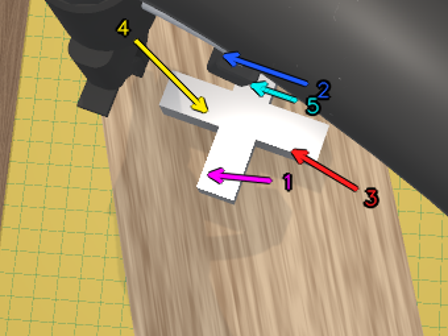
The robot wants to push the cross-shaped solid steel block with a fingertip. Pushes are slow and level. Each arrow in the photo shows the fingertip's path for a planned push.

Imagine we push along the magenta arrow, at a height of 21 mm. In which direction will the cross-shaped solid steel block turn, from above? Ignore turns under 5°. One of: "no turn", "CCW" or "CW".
CW
